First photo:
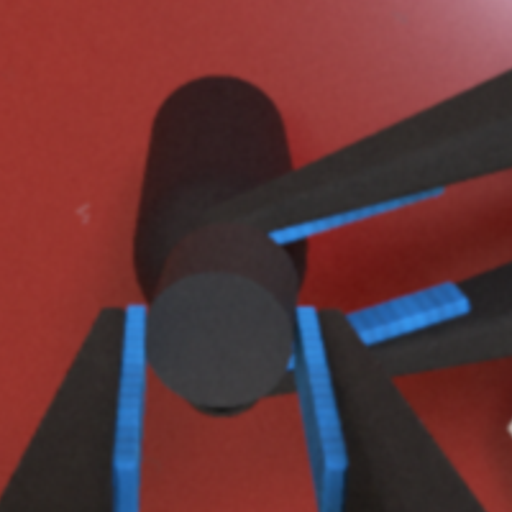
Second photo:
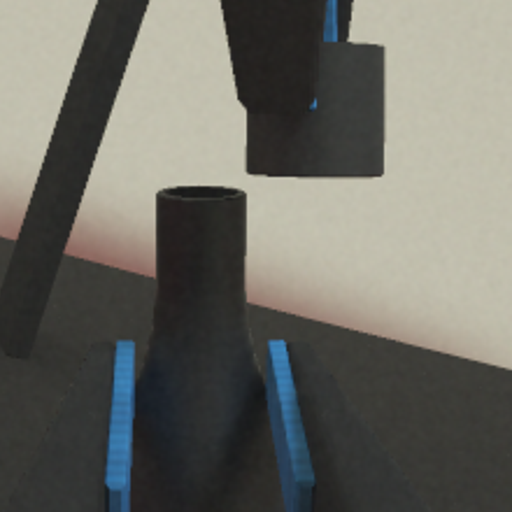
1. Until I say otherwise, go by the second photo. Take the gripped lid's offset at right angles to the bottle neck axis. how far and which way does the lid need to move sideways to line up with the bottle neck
13.4 mm left

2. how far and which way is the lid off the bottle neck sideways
13.4 mm right

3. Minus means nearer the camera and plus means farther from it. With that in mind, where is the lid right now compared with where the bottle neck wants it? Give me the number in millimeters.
-3.2 mm

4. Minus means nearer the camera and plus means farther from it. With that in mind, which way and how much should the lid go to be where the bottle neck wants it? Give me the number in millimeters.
+3.2 mm

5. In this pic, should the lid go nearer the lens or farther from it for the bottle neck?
Farther

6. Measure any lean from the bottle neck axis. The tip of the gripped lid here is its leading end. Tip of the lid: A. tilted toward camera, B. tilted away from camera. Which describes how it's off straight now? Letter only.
A

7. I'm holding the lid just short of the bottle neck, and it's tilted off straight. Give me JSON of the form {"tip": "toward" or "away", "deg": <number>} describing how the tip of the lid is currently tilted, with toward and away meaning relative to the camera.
{"tip": "toward", "deg": 6}
